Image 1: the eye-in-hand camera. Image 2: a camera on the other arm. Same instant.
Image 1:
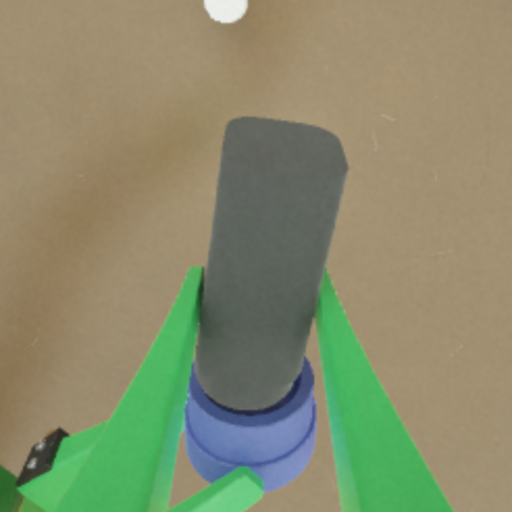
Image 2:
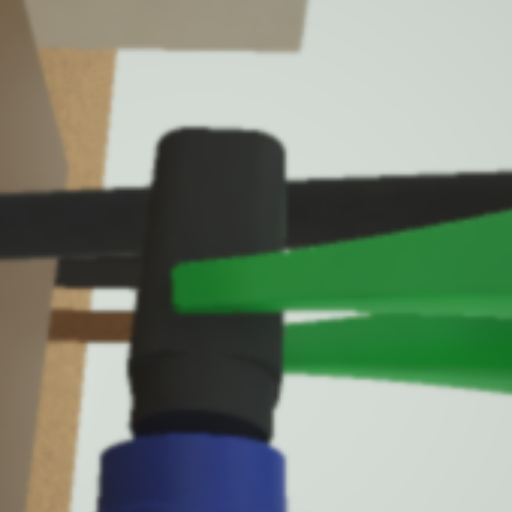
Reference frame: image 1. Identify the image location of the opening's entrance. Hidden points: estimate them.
(251, 374)

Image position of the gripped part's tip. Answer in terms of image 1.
(244, 368)

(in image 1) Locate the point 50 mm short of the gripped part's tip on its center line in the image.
(269, 229)

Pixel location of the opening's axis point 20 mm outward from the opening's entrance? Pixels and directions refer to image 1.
(251, 321)

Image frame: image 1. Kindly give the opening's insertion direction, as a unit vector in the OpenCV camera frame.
[-0.02, 0.94, 0.34]

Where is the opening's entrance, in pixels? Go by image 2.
(192, 458)

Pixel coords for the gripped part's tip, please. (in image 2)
(200, 439)

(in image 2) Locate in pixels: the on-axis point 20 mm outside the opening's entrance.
(194, 369)

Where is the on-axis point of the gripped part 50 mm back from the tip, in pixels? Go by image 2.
(214, 247)

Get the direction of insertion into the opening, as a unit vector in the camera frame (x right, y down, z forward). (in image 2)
[-0.01, 0.91, -0.40]

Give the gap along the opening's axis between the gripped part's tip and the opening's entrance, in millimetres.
4 mm

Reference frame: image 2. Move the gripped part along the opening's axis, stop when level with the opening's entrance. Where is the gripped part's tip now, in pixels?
(200, 456)

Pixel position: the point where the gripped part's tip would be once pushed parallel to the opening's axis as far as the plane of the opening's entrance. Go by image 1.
(244, 378)

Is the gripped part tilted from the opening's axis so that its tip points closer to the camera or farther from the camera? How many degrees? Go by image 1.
Farther, 3°

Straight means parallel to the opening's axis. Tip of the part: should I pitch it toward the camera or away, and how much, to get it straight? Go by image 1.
Toward, 3°

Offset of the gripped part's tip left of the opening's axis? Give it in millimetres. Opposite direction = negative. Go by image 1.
2

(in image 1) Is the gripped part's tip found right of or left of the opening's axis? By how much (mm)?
Left, 2 mm

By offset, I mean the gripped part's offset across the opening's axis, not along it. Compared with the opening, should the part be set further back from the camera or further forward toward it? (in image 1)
Further back

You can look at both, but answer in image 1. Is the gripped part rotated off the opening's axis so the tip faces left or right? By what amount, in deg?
Left, 7°
